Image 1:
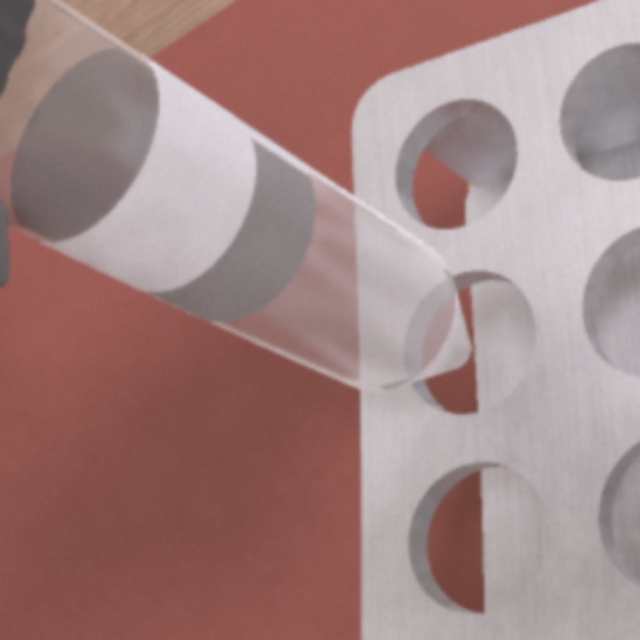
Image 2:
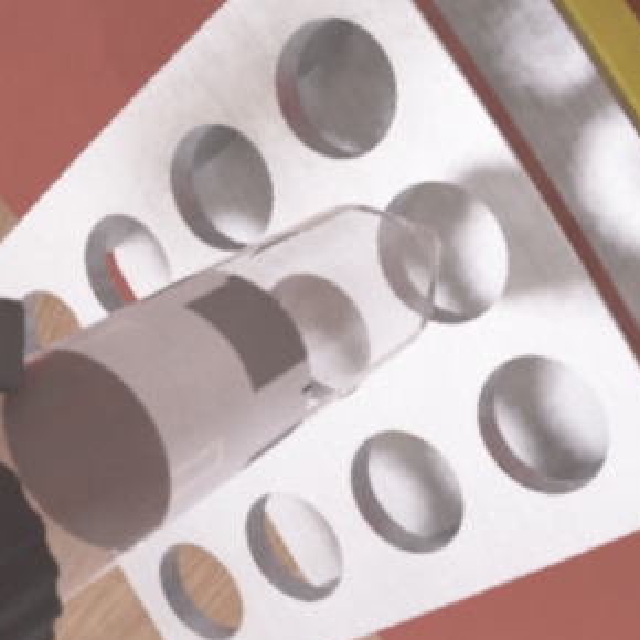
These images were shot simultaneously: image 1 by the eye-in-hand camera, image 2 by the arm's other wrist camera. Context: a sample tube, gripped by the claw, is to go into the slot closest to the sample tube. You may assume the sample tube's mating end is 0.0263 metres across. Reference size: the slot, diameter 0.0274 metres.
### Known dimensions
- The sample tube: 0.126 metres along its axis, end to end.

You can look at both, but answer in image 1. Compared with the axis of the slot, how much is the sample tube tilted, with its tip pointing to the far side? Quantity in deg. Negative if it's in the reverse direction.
-4

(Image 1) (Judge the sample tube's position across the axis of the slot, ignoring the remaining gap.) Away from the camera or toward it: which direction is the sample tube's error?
Toward the camera.

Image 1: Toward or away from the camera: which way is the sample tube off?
Toward the camera
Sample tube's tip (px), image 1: (454, 351)
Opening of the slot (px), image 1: (468, 341)
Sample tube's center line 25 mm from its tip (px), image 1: (382, 311)
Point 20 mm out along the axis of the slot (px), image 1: (418, 317)
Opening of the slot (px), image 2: (440, 253)
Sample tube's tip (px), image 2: (423, 244)
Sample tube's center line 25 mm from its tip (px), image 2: (358, 283)
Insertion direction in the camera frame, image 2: [0.66, -0.41, 0.62]
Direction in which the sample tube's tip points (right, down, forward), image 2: [0.60, -0.46, 0.66]
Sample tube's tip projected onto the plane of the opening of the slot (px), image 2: (435, 239)
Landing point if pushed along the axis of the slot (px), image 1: (465, 356)
